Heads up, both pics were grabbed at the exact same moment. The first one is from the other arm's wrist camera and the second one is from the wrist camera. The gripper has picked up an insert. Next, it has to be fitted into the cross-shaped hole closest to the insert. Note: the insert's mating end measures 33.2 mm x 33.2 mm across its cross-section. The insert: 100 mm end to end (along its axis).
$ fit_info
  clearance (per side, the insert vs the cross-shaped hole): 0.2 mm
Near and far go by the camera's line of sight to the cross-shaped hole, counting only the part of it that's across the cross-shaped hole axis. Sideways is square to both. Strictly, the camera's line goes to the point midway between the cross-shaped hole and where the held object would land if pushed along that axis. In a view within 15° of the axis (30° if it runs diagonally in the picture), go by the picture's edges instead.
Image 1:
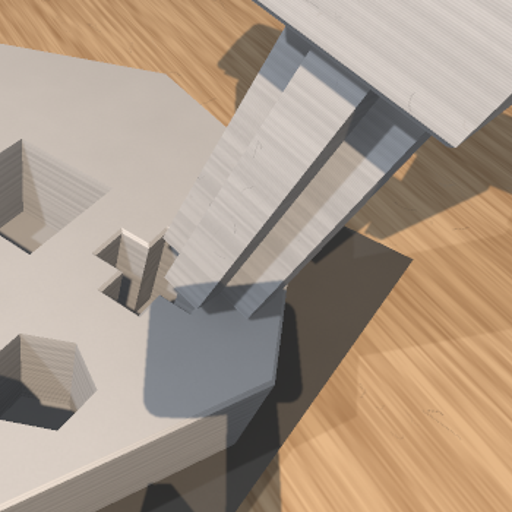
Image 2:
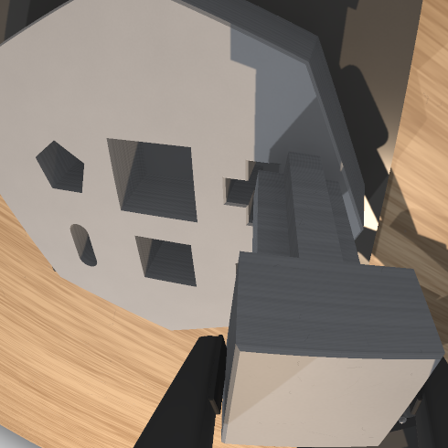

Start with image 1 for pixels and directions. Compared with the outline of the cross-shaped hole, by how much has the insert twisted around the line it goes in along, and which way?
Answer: Clockwise, 8°.
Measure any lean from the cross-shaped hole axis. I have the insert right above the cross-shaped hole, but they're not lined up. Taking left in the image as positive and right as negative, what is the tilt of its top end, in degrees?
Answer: -12°
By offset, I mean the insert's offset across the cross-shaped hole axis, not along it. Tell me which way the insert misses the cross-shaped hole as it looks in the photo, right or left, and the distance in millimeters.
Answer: Right, 16.9 millimeters
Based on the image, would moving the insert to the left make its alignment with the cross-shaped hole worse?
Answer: No
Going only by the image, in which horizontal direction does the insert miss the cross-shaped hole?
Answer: Rightward
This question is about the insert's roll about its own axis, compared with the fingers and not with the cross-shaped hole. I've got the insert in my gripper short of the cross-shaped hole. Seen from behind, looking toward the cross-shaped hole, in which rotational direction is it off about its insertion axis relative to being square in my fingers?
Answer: Clockwise
